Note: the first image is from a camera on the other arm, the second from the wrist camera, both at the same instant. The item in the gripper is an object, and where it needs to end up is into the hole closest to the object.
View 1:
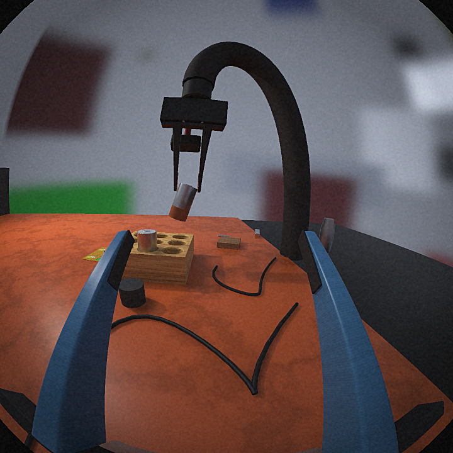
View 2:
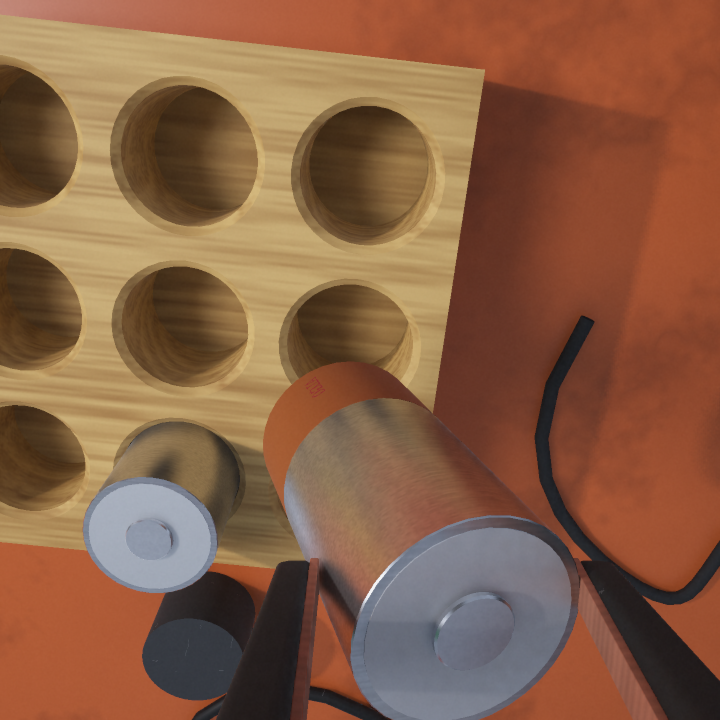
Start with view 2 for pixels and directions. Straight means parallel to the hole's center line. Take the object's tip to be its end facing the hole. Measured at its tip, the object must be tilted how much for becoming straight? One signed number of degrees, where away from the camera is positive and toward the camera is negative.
-2°
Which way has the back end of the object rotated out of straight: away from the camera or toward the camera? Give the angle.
Toward the camera, 2°
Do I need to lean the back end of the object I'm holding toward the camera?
No.
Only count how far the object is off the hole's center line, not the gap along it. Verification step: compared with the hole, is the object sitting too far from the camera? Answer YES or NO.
YES
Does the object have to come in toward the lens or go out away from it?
in
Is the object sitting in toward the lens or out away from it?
out
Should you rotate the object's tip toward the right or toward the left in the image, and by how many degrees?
Toward the right, 18°
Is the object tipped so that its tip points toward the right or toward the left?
Its tip points toward the left.
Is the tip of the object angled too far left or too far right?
Too far left
